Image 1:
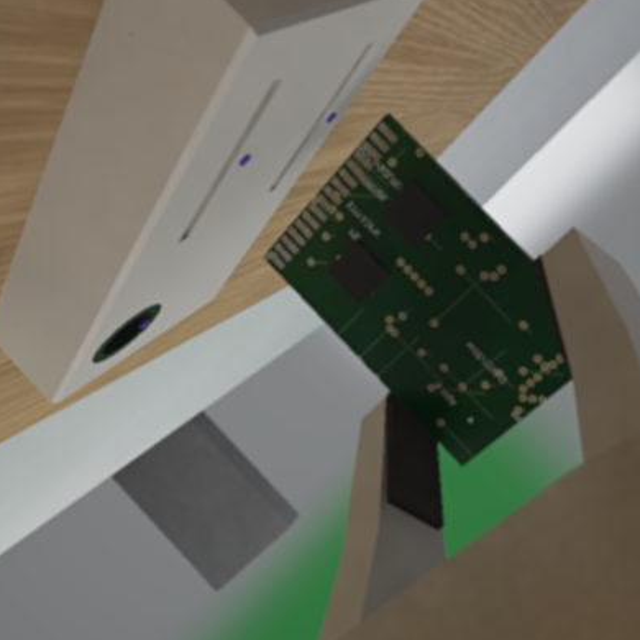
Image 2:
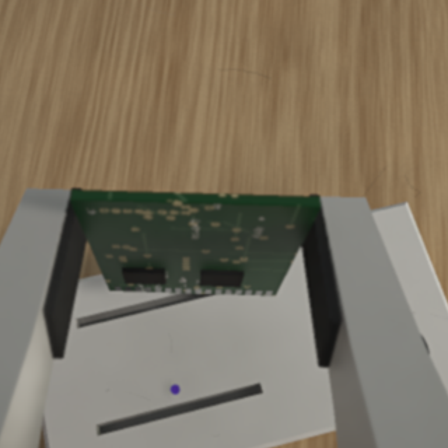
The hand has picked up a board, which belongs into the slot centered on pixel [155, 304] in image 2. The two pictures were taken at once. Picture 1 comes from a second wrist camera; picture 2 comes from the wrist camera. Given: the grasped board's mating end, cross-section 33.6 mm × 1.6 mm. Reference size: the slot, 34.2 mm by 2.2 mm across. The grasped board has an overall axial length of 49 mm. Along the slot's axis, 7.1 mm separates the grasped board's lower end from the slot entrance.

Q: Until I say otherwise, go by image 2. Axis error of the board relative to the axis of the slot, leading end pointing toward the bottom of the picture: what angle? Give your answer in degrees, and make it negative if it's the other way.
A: 0.0
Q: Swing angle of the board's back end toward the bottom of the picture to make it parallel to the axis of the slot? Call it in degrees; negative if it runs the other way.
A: 0.0
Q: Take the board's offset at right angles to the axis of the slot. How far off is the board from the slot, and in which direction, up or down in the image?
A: 1 mm up
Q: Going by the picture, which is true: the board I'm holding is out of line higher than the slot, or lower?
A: higher
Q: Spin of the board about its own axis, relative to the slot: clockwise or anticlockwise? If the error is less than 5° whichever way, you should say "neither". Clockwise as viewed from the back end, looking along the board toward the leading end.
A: Clockwise
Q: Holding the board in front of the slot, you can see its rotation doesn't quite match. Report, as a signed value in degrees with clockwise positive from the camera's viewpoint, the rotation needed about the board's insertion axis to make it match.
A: -15.7 degrees
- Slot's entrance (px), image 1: (316, 123)
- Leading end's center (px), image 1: (322, 188)
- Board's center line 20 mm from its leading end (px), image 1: (407, 276)
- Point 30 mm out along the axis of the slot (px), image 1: (449, 259)
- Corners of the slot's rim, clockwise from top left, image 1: (367, 44), (375, 41), (275, 188), (267, 192)
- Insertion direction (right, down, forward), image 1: [-0.69, -0.72, 0.06]
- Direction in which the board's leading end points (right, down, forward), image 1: [-0.69, -0.72, 0.06]
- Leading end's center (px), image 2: (192, 290)
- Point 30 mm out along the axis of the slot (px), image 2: (147, 263)
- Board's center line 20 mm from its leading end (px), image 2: (193, 261)
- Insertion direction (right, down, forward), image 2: [0.01, 0.36, 0.93]
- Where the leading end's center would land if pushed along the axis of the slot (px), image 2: (192, 298)
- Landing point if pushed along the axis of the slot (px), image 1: (292, 157)
